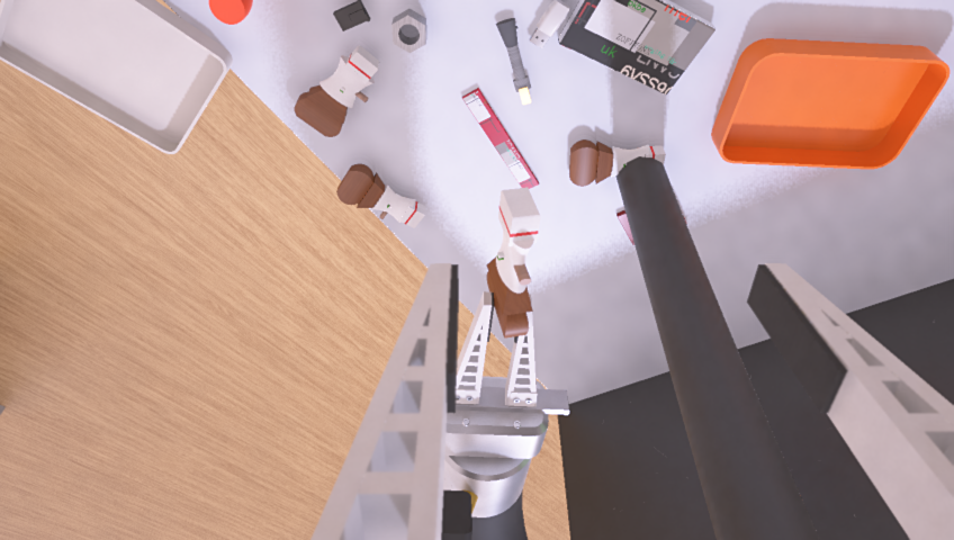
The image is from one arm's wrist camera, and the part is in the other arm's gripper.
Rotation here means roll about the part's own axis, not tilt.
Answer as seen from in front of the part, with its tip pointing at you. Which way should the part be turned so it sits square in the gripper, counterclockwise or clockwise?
Clockwise
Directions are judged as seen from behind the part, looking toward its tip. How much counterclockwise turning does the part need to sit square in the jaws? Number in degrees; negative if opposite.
13
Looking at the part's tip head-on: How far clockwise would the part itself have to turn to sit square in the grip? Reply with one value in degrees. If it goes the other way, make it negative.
13
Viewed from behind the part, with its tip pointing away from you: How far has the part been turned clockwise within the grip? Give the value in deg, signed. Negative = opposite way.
13
